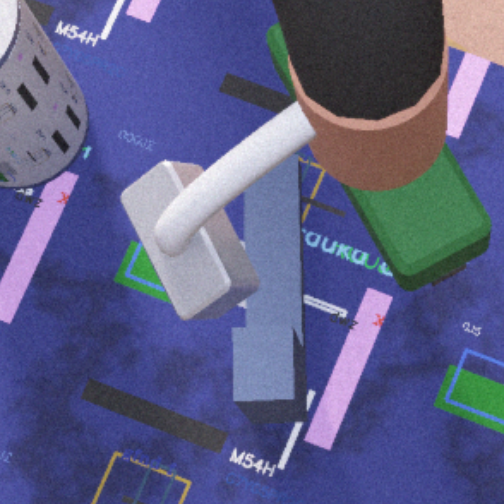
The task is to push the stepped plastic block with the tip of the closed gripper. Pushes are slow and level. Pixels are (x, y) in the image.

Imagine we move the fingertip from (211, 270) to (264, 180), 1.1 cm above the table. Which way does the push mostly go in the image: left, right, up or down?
up

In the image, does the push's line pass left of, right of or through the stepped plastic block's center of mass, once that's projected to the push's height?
Left of it

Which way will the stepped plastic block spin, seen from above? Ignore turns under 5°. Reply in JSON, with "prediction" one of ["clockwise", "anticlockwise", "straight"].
{"prediction": "clockwise"}
